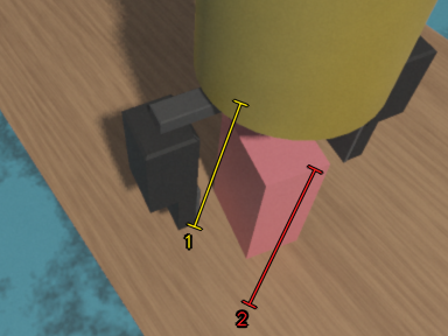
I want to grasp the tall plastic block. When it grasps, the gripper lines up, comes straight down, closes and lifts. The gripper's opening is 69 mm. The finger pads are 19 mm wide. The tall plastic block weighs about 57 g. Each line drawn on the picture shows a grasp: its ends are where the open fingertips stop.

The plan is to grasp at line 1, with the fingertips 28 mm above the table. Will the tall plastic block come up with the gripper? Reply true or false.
false
